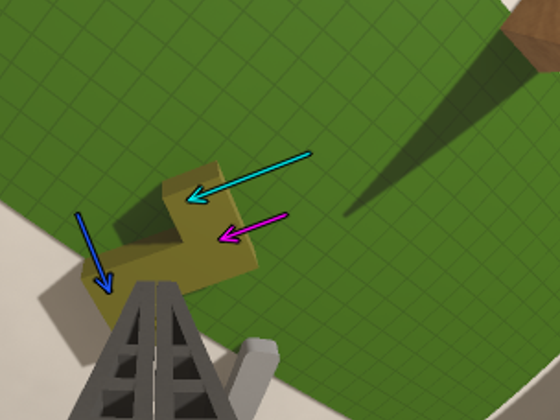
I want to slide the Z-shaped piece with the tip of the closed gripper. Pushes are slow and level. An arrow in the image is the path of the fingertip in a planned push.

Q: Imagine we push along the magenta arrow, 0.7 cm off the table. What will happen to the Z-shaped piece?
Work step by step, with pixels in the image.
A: The push goes from (285, 214) to (221, 239).
In the image, it goes mostly left.
The center of mass is at (169, 264).
The push's line passes through the center of mass.
Pushing left, through the center of mass, slides it with almost no turn.
Answer: It slides along with almost no turn.
